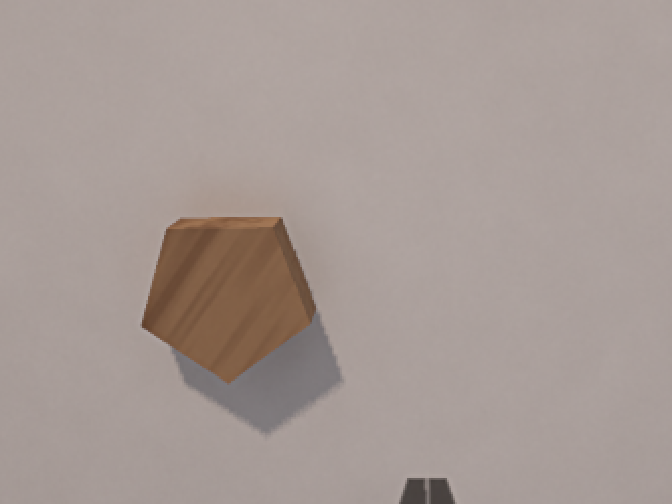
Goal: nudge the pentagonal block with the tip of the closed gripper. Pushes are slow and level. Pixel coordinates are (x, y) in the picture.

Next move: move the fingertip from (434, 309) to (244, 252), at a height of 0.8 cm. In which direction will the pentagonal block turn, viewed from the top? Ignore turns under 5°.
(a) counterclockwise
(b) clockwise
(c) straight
a
